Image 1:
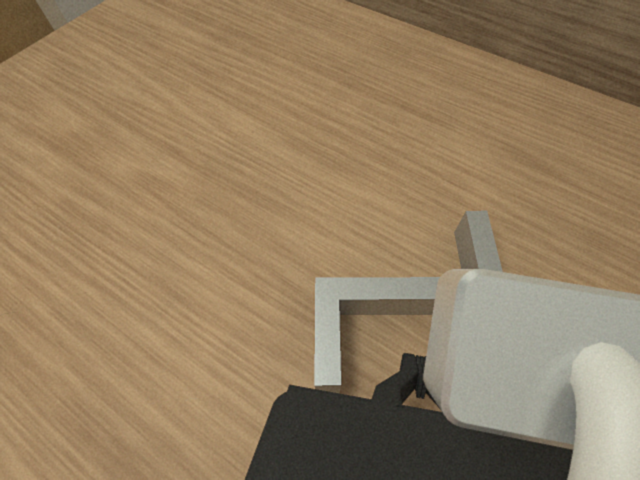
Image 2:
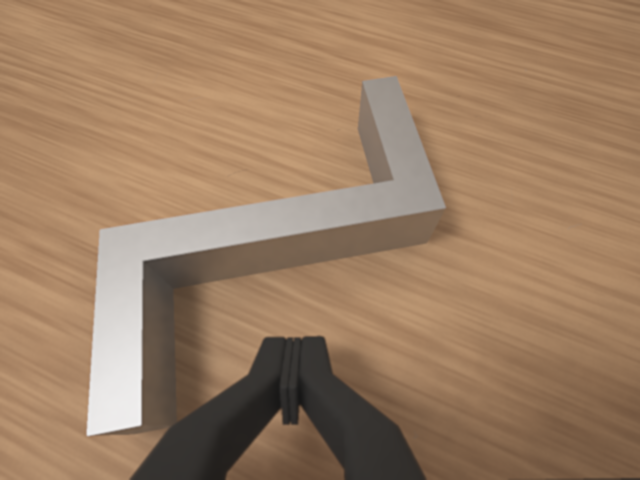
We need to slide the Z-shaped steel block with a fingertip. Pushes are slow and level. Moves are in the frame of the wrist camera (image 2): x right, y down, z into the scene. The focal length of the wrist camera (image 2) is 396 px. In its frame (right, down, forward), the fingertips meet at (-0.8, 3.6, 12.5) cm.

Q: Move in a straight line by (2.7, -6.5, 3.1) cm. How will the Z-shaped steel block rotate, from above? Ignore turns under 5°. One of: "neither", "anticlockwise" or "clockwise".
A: anticlockwise

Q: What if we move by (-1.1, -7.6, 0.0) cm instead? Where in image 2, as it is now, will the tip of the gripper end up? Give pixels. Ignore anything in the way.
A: (259, 114)

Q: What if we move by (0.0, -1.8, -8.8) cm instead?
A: (235, 431)

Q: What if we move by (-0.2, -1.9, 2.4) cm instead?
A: (293, 284)

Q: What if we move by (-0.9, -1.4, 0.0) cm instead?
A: (264, 310)

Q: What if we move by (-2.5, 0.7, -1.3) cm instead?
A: (202, 391)
